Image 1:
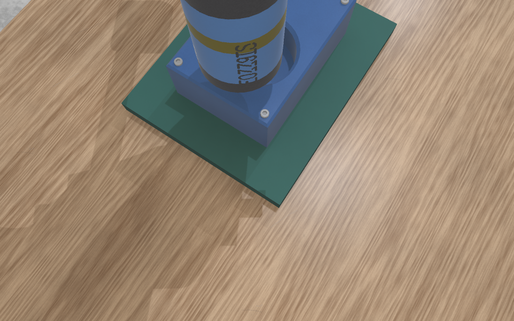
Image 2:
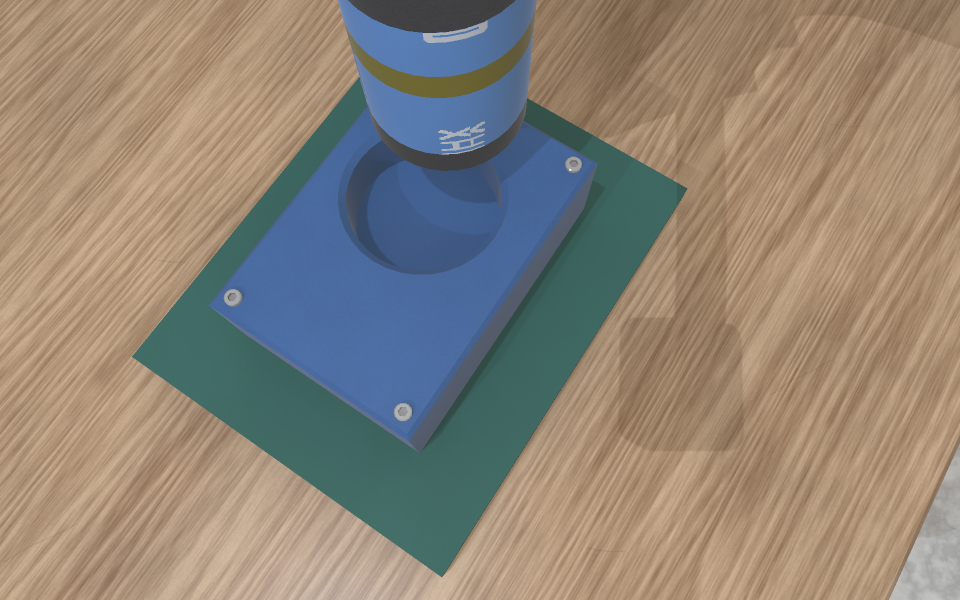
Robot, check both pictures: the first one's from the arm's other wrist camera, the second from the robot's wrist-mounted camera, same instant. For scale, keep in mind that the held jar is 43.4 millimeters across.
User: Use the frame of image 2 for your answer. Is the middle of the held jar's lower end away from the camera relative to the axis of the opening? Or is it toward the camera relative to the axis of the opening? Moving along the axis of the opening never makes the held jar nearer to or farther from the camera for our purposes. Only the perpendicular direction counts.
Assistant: away
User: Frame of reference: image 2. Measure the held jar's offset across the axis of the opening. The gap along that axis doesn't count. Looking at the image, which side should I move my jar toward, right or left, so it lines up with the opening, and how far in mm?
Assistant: Left, 10.8 mm
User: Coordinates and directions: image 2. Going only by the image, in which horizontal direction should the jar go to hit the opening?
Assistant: Leftward
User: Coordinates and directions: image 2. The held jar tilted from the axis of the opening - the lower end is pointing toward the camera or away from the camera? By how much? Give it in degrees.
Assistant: 0°
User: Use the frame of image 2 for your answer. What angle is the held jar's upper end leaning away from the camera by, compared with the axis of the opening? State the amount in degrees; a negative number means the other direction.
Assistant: 0
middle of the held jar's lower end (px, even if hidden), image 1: x=240, y=56
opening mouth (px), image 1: x=256, y=48
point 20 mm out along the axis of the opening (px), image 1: x=256, y=26
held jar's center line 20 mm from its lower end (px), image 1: x=238, y=33
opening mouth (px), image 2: x=423, y=194
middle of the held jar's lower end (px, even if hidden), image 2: x=448, y=103
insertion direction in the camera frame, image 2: [0.01, 0.30, 0.96]
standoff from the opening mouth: 19.9 mm
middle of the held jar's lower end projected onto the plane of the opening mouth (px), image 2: x=451, y=139
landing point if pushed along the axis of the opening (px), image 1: x=241, y=75
